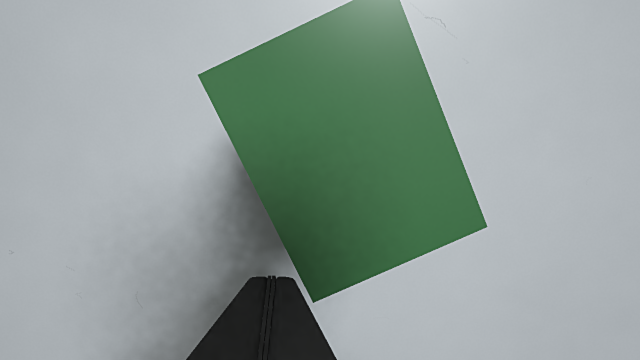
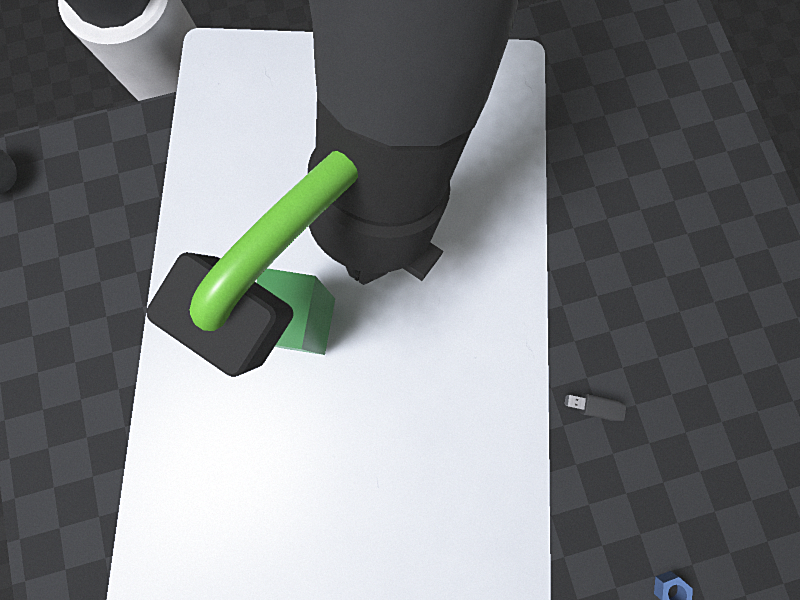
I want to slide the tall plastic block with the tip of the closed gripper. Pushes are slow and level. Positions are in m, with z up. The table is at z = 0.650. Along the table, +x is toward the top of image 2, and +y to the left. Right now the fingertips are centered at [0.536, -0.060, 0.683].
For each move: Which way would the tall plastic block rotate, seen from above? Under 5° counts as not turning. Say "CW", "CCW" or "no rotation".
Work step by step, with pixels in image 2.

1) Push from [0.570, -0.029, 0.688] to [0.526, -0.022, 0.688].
Center of mass: [296, 316]
Path: [314, 228] to [301, 291]
The line of the push goes through the center of mass.
That leaves almost no lever to turn it.
Answer: no rotation
